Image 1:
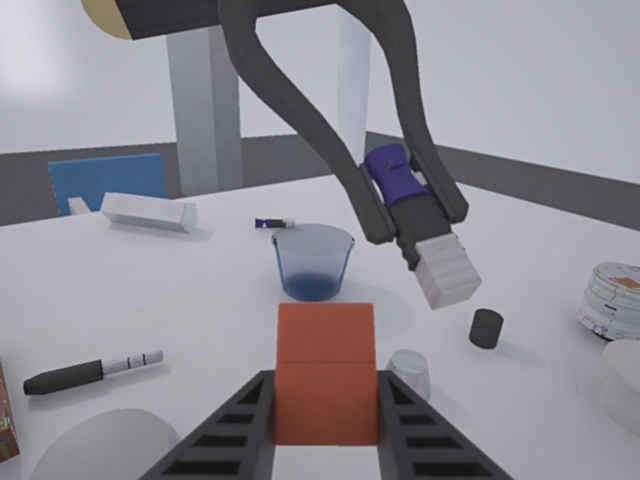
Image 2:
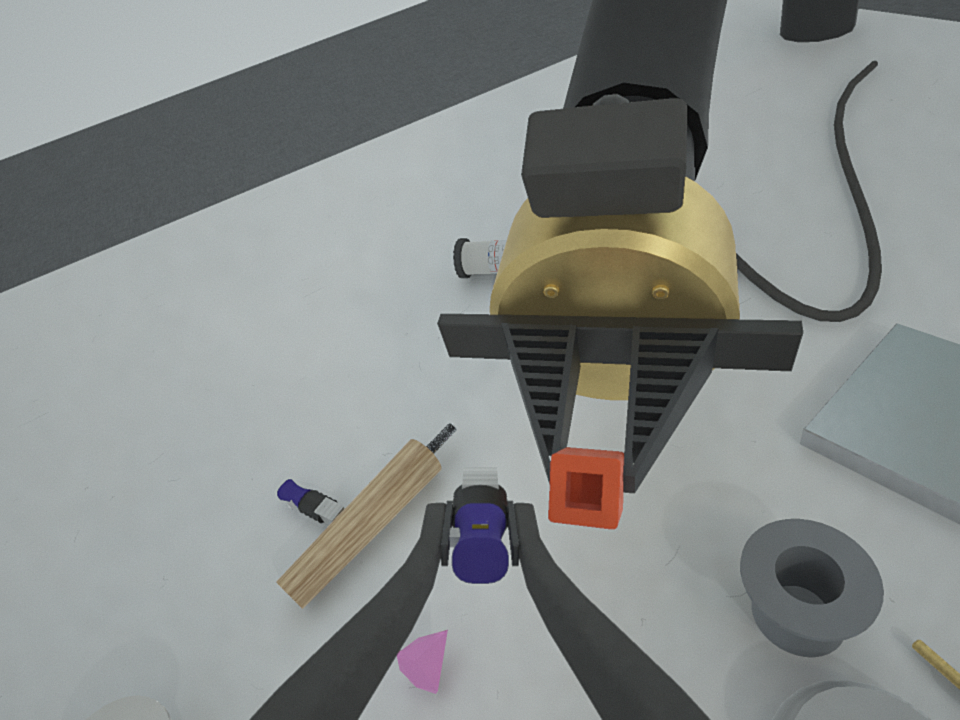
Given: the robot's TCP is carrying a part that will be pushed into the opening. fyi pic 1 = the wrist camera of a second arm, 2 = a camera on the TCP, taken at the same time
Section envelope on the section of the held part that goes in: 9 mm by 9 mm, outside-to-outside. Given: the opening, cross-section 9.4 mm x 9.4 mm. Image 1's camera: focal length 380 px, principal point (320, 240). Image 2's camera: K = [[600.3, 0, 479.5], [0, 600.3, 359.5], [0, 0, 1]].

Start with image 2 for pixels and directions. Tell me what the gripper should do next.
Tilt the part's rear end 16 degrees left and 14 degrees toward the top of the picture, pivoting on its tip. Shift the part 27.4 mm right and 1.6 mm toward the bottom of the picture. Then push it straight in.
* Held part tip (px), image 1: (456, 297)
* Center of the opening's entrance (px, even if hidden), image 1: (325, 308)
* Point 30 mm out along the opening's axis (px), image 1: (325, 179)
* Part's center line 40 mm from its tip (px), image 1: (385, 162)
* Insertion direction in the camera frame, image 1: [0.00, 0.95, -0.31]
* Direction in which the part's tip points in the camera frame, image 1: [0.28, 0.81, -0.51]
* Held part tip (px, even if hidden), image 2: (480, 482)
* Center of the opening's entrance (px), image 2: (583, 491)
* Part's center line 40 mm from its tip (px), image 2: (480, 557)
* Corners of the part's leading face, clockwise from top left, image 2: (464, 467), (496, 467), (495, 497), (464, 497)
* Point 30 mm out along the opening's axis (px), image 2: (567, 511)
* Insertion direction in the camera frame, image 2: [0.28, 0.07, 0.96]
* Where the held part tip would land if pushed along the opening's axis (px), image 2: (482, 481)
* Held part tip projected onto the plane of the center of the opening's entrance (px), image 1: (457, 308)
